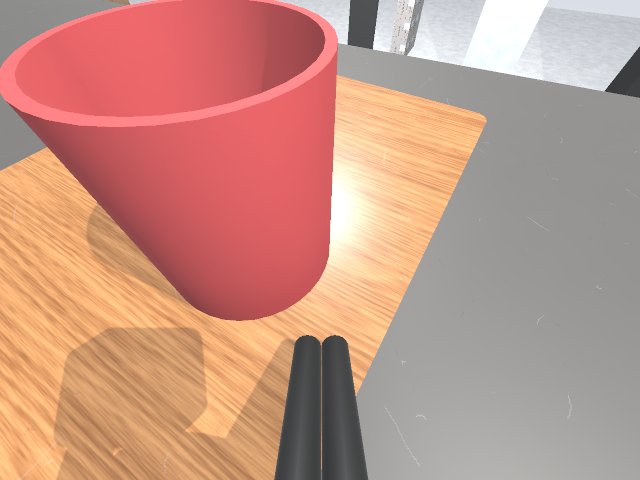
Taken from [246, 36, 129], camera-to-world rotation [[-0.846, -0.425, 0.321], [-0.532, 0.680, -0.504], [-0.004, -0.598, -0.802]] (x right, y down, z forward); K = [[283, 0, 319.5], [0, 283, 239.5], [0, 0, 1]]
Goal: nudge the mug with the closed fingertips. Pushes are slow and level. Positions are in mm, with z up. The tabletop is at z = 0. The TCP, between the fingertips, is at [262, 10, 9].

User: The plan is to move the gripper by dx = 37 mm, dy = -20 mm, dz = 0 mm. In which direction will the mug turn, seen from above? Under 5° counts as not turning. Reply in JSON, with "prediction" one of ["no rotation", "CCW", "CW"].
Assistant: {"prediction": "no rotation"}

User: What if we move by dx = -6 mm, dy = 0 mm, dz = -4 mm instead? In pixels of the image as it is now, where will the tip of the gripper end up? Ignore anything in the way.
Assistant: [333, 368]
